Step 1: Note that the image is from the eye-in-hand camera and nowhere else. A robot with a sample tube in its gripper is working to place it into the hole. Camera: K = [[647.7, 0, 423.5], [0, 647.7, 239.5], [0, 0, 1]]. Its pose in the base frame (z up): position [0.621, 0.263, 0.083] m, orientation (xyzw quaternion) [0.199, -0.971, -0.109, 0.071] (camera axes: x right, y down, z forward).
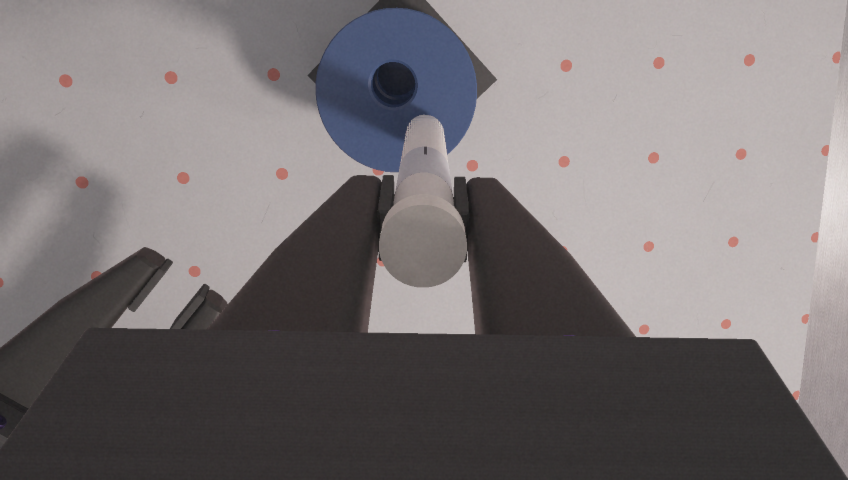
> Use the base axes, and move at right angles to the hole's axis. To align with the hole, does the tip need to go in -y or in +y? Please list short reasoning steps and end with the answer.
Move right ≈ -10.5 mm, along [-0.91, -0.40, 0.10]
Move down in the image ≈ -15.0 mm, along [-0.41, 0.91, -0.09]
y: -10.5 × -0.4 + -15.0 × 0.91 = -9.5 mm
So: -y

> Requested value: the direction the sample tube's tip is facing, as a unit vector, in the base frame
[-0.05, -0.13, -0.99]

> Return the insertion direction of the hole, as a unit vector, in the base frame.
[-0.05, -0.13, -0.99]

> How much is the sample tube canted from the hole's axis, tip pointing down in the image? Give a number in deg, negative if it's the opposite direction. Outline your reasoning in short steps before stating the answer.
Tip at (424, 133)
50 mm back along its center line: (424, 167)
If it were straight, that would be at (424, 167)
The difference has a component of 0.0 px up in the image
At about 3.84 px/mm, that's 0.0 / 3.84 = 0.0 mm
Its tail end leans asin(0.0 / 50) = 0° that way
So: 0

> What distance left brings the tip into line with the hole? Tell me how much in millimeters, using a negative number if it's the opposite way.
+10.5

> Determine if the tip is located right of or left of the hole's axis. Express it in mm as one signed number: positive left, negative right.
-10.5

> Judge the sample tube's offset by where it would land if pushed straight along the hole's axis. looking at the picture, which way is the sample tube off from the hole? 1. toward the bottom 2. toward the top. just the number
1

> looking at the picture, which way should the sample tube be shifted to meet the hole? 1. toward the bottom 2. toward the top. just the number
2
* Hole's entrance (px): (392, 85)
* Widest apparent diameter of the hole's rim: 46 px
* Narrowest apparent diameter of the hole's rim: 44 px
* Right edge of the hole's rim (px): (415, 85)
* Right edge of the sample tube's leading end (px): (441, 133)

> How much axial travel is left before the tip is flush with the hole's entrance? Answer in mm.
Can't tell exactly when looking along the axis: about 0 to 7 mm. A look from the side would settle it.
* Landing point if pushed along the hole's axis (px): (424, 131)
